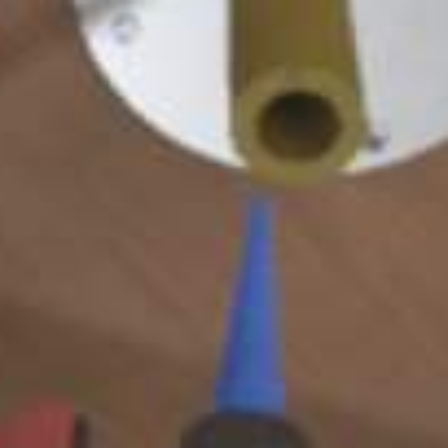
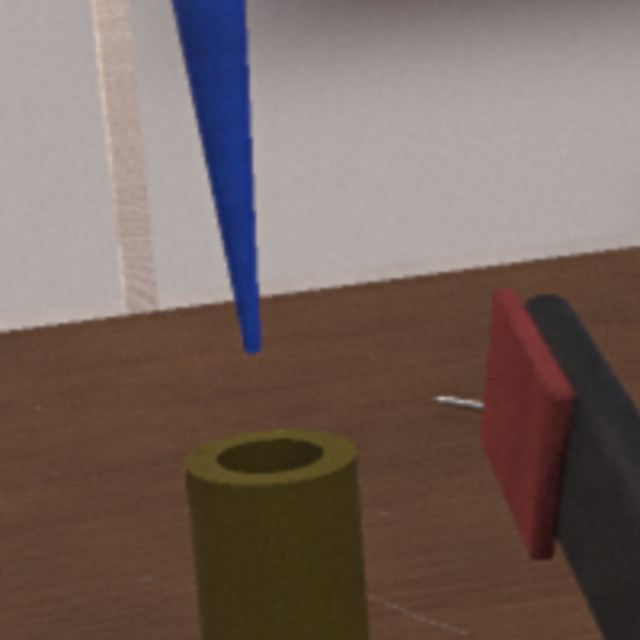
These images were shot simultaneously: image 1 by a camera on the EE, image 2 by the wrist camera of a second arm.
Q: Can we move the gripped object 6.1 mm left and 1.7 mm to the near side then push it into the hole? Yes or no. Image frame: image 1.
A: No. That move goes the wrong way. Swing the gripped object's tail end 3° right, pivoting on its tip. Shift the gripped object 6.1 mm right and 1.7 mm to the near side. Then push it straight in.
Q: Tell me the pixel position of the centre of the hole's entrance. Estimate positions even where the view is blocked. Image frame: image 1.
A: (298, 127)
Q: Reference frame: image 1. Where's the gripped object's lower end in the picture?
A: (261, 199)
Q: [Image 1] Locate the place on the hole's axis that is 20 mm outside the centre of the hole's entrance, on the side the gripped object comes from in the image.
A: (304, 207)
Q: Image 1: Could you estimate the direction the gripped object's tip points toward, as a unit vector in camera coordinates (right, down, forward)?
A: [0.06, -0.61, 0.79]
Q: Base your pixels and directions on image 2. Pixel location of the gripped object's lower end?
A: (253, 350)
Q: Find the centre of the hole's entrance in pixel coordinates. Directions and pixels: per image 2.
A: (269, 455)
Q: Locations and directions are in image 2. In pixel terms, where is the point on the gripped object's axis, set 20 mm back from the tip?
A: (232, 183)
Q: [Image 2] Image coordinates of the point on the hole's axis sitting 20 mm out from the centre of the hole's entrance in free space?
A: (256, 298)
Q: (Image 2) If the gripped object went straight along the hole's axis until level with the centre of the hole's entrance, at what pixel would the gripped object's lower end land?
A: (263, 472)
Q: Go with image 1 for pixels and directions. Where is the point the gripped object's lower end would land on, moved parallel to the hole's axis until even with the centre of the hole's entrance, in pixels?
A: (258, 139)
